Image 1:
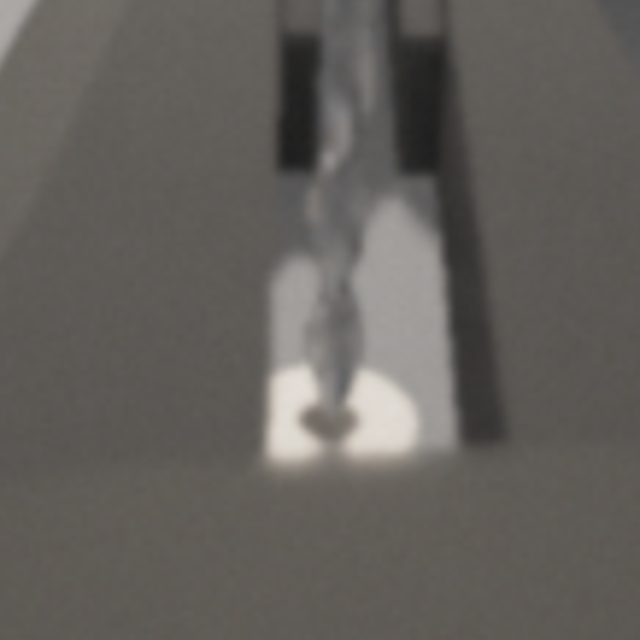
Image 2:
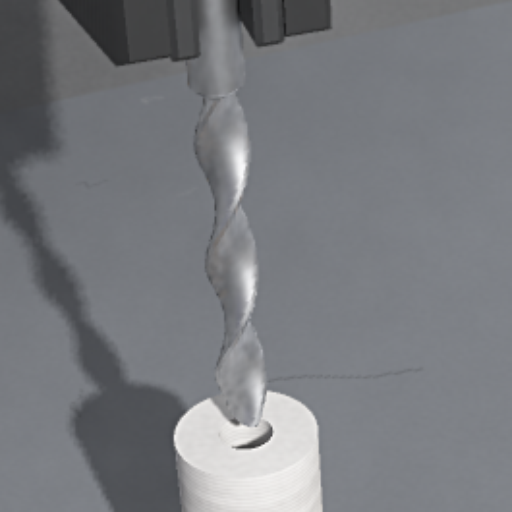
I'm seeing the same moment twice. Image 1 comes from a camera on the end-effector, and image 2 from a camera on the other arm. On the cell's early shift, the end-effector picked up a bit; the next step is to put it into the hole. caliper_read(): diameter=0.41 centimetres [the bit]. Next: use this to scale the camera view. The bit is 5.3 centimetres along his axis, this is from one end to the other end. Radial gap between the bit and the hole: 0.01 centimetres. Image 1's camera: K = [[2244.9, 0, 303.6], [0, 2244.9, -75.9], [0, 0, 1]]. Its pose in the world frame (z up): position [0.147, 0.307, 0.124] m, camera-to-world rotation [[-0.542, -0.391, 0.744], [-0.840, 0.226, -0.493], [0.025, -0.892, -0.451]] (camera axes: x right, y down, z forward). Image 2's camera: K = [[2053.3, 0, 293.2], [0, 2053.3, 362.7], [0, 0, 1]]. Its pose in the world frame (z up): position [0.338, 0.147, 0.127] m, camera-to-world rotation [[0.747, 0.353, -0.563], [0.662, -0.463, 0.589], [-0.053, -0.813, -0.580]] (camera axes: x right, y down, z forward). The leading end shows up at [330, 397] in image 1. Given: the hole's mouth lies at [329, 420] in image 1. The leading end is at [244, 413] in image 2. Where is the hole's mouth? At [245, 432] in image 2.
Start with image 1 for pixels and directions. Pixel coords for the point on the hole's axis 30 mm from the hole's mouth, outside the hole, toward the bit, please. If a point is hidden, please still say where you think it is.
[344, 28]
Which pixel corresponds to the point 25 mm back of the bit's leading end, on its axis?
[342, 72]
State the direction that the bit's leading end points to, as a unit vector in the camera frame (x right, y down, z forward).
[-0.03, 0.89, 0.45]
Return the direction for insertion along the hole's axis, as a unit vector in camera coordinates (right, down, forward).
[-0.03, 0.89, 0.45]
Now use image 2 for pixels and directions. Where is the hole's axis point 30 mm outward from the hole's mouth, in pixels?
[218, 100]
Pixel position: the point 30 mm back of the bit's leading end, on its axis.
[216, 76]
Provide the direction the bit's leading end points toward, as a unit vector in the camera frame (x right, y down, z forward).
[0.05, 0.81, 0.58]
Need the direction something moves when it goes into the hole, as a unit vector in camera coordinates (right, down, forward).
[0.05, 0.81, 0.58]
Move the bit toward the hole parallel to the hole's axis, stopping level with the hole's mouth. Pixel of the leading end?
[245, 432]
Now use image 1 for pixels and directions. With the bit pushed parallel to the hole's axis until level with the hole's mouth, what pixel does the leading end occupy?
[329, 420]
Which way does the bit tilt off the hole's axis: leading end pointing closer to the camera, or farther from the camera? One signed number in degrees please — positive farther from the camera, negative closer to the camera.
0
